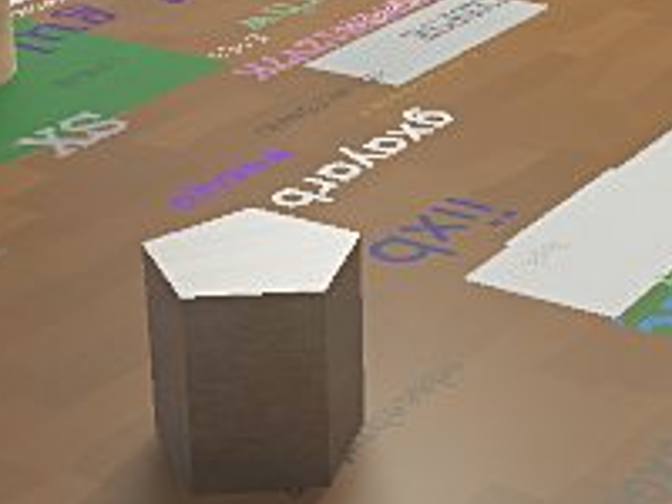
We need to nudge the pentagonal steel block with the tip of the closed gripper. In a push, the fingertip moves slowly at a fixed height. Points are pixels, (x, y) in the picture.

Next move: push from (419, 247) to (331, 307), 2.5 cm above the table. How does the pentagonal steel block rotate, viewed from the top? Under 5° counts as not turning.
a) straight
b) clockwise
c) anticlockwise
b
